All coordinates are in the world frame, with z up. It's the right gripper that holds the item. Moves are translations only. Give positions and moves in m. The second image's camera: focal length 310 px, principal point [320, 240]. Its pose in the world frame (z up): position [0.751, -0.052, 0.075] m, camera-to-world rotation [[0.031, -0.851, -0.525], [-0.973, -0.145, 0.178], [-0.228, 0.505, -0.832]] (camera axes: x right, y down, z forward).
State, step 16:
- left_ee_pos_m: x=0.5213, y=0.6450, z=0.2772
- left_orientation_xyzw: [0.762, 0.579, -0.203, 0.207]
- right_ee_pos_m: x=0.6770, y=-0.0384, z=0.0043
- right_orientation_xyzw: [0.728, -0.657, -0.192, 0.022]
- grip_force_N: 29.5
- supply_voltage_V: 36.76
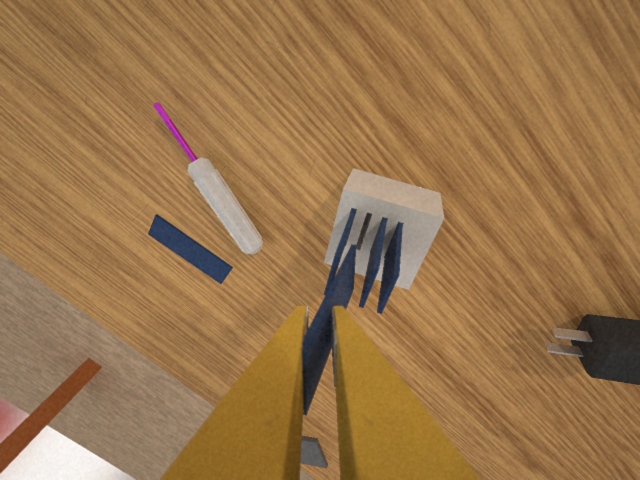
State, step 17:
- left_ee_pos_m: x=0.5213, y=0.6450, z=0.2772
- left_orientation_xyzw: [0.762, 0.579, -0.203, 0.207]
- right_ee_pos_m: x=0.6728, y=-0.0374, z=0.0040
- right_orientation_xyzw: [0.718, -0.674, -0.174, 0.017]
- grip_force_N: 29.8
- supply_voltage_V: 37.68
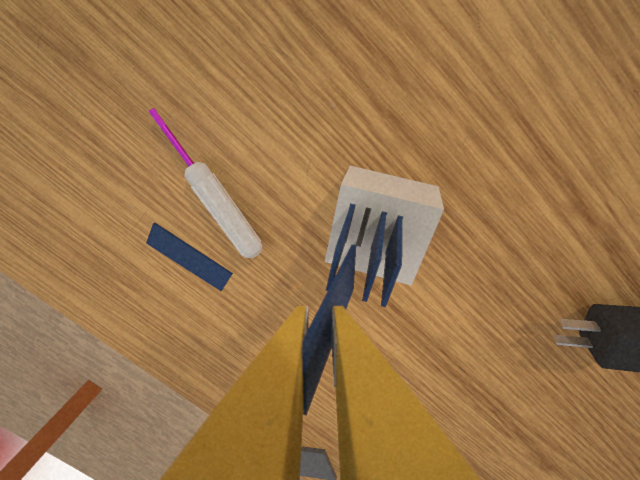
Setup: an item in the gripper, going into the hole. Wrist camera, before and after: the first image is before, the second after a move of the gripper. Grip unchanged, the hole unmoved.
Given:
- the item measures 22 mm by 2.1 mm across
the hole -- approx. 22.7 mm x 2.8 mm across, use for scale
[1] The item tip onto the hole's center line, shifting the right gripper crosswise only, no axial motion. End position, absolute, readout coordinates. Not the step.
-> x=0.6795, y=-0.0385, z=0.0040
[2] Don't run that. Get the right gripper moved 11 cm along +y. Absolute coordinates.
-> x=0.6728, y=0.0726, z=0.0040
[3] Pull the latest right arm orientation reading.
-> [0.718, -0.674, -0.174, 0.017]
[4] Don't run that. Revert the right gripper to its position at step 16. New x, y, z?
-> x=0.6770, y=-0.0384, z=0.0043
